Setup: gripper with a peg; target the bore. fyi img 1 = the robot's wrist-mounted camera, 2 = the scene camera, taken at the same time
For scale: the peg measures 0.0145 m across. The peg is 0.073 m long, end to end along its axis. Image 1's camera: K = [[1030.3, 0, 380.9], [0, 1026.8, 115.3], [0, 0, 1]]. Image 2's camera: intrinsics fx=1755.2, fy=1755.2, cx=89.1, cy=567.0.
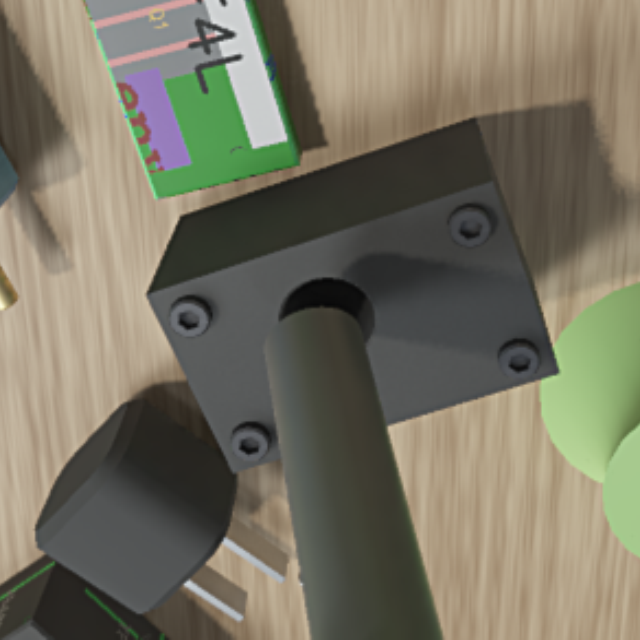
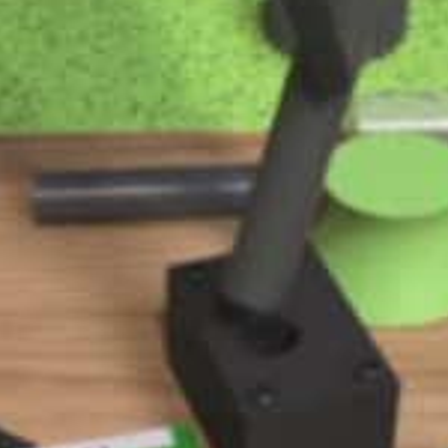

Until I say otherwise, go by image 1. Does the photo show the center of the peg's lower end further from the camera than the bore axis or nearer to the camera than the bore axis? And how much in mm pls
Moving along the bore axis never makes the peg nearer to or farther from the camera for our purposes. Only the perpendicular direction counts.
nearer, 3.5 mm

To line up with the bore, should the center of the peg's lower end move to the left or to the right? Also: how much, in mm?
right, 1.9 mm

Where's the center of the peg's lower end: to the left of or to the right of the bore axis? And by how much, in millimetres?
left, 1.9 mm

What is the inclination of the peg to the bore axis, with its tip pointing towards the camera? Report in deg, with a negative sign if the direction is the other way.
14

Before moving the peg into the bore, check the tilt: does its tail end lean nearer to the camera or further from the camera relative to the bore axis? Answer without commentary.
further

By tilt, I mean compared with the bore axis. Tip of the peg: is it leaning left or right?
Left.

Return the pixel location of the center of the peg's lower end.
[313, 343]

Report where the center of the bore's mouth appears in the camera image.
[328, 320]

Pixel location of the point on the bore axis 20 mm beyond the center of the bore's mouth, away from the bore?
[321, 394]

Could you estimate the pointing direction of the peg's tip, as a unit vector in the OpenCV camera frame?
[-0.21, -0.56, 0.80]

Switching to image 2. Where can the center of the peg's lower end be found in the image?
[252, 294]

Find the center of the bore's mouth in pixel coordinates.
[267, 334]

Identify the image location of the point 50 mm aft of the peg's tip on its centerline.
[320, 81]

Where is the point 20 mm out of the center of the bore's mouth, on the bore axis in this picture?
[270, 263]

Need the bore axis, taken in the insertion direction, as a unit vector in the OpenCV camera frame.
[0.05, 0.68, 0.73]

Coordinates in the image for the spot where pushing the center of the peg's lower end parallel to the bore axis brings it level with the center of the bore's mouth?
[251, 338]

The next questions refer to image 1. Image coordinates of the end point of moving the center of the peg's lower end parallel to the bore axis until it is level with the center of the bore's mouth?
[318, 300]

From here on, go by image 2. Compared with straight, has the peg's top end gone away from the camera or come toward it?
Away

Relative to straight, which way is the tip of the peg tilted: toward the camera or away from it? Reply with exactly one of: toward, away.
toward
